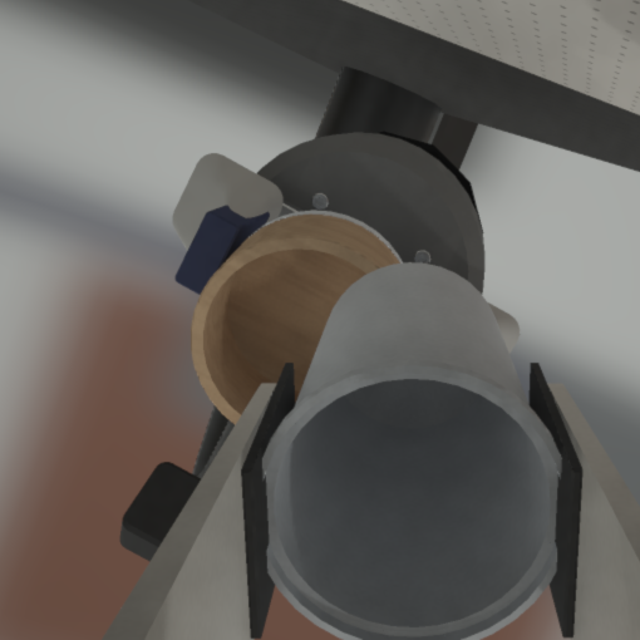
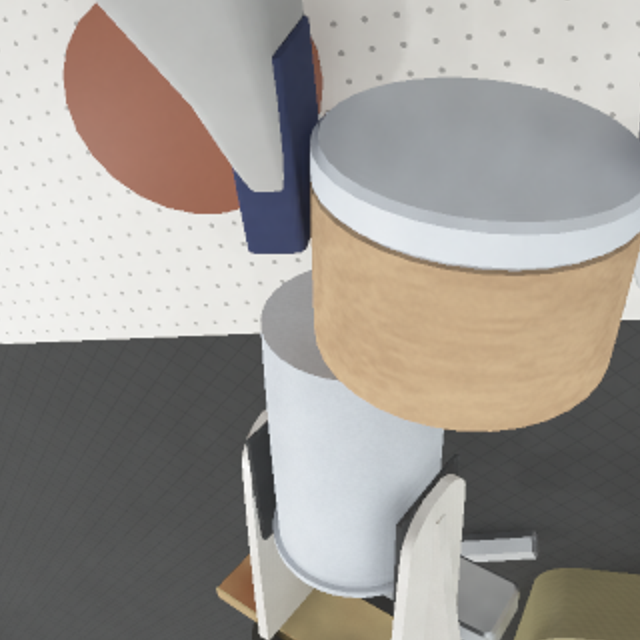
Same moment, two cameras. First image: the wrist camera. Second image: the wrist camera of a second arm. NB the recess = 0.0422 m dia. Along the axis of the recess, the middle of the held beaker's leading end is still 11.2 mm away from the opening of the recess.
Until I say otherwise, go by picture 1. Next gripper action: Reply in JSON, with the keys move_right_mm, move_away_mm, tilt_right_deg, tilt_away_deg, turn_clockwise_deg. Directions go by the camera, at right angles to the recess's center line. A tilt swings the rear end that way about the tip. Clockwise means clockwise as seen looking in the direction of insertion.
{"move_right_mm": -22.4, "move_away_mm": 7.7, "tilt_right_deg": 0, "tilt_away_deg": -1, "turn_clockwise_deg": 0}
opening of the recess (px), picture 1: (302, 345)
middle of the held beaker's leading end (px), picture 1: (412, 348)
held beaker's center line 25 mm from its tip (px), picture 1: (412, 397)
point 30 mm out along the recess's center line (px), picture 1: (281, 399)
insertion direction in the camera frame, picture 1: [-0.01, -0.24, 0.97]
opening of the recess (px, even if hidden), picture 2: (464, 324)
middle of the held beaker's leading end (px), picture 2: (356, 316)
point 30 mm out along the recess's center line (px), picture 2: (449, 449)
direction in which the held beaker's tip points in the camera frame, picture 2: [0.11, -0.77, -0.63]
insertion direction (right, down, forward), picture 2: [0.10, -0.77, -0.63]
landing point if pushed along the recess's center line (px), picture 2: (356, 266)
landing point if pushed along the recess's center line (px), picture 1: (411, 331)
